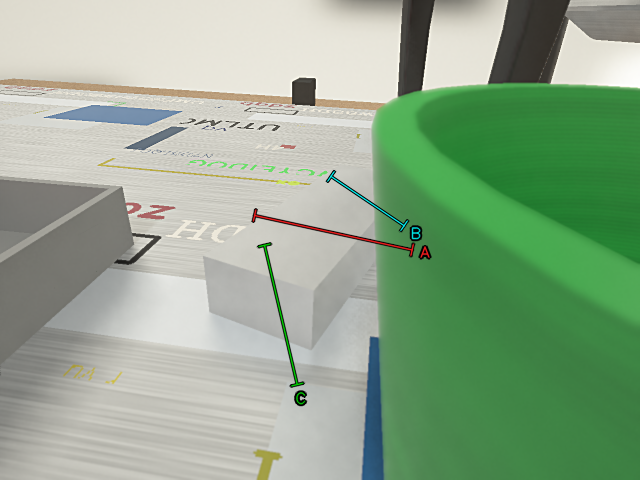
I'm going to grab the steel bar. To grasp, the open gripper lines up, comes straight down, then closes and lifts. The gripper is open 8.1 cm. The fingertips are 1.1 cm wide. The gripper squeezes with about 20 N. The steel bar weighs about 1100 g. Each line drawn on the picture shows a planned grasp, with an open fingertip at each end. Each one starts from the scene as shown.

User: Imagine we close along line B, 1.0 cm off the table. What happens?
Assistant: It slips out as the fingers close.

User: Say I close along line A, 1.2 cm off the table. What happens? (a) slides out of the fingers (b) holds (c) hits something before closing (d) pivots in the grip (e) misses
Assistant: b
